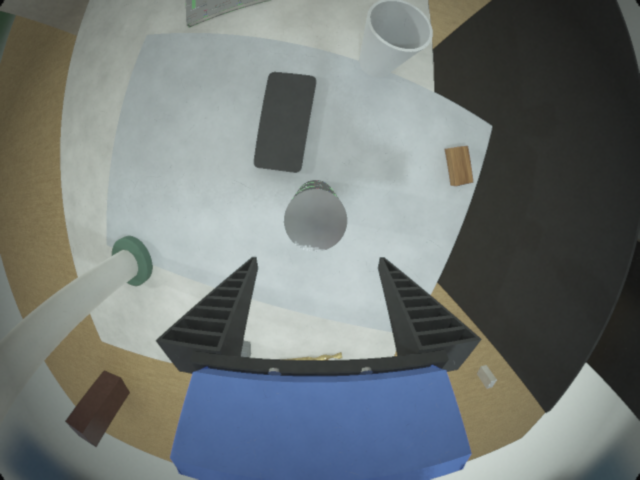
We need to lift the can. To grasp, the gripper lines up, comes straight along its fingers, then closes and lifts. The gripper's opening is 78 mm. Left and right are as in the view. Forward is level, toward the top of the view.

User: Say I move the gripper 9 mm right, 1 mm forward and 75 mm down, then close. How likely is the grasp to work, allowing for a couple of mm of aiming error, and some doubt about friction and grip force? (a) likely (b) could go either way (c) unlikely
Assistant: b

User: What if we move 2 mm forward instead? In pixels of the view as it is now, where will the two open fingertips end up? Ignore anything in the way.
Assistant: [257, 260] and [378, 260]

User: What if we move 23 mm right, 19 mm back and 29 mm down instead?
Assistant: [297, 270] and [396, 269]

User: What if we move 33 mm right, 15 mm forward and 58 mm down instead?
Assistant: [310, 218] and [399, 220]

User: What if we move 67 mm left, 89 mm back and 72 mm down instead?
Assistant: [221, 310] and [291, 314]
